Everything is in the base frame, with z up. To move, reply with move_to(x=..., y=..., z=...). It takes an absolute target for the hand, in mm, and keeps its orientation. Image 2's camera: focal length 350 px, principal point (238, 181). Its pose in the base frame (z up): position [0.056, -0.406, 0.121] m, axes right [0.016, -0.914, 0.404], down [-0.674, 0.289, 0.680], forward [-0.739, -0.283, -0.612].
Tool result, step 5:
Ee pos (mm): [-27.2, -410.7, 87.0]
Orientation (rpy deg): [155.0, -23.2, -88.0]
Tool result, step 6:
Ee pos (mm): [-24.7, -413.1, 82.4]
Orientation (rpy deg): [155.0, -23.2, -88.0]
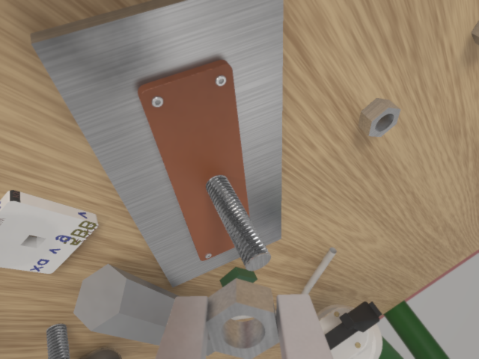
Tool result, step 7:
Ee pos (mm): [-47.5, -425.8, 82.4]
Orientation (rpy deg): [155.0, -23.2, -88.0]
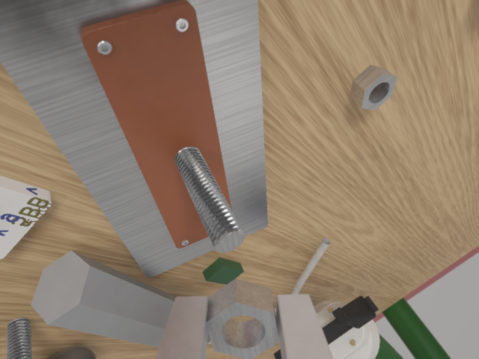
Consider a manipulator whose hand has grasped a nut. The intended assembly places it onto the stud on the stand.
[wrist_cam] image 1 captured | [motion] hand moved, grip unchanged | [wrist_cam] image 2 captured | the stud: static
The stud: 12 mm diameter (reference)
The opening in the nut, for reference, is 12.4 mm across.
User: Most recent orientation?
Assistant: [155.0, -23.2, -88.0]

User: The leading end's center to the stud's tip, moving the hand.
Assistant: move_to(x=-47.4, y=-431.1, z=60.1)
